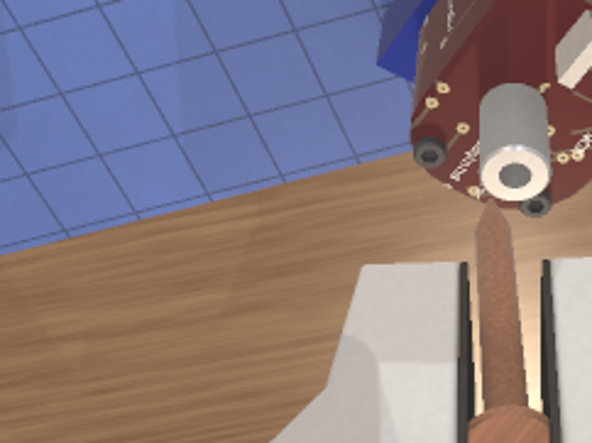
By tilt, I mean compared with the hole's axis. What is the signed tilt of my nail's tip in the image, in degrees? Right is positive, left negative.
-2°
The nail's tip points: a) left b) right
a
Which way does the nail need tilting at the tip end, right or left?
Right
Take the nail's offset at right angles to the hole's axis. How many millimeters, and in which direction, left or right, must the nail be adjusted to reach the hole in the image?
3.0 mm, right
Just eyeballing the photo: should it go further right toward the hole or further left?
It should go further right.
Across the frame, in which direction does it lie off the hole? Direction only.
left
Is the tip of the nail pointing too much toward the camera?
No
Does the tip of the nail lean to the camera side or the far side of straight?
It leans to the far side, by 10°.
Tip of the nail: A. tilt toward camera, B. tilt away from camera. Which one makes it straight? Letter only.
A
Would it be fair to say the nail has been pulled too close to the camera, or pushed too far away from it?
pulled
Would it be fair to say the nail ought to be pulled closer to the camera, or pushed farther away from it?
pushed
